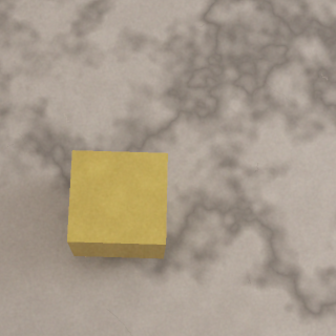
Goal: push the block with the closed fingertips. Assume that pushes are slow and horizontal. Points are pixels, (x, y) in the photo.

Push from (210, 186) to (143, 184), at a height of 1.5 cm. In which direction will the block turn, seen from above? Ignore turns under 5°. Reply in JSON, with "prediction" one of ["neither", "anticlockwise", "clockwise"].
{"prediction": "anticlockwise"}
